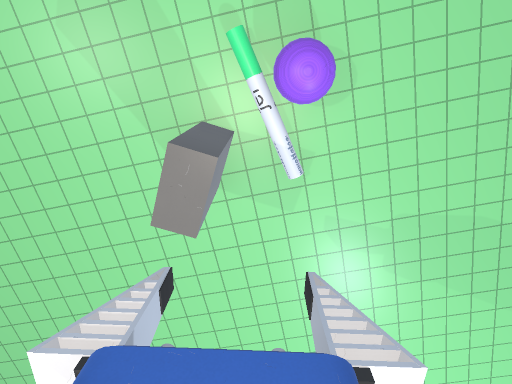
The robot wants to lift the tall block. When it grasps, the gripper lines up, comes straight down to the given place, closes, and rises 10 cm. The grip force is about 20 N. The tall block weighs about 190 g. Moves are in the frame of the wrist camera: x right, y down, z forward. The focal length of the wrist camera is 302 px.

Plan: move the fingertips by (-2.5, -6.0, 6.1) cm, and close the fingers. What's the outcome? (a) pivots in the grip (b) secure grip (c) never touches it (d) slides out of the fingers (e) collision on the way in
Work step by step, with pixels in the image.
Open fingertips: (161, 173) and (257, 176)
Their height above the table: 8.2 cm
Way in: clear.
The fingers overlap it by 2.8 cm from their tips.
Width at the pads: 4.0 cm
Once gripped, the pads press on it head-on.
Weight: about 190 g
Center of mass: (199, 170), 0.5 cm horizontally from the middle of where it's gripped
The pads can hold that.
Answer: b

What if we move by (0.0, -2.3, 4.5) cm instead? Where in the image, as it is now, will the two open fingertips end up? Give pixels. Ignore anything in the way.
(191, 225) and (294, 228)

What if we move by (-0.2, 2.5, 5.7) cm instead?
(192, 289) and (289, 293)

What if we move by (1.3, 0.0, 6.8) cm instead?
(214, 252) and (307, 255)

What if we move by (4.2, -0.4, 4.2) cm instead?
(252, 253) and (357, 257)

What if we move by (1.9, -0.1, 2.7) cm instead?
(216, 263) and (329, 267)

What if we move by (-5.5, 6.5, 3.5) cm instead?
(102, 364) and (210, 368)

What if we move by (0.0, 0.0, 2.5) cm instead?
(184, 266) and (298, 270)
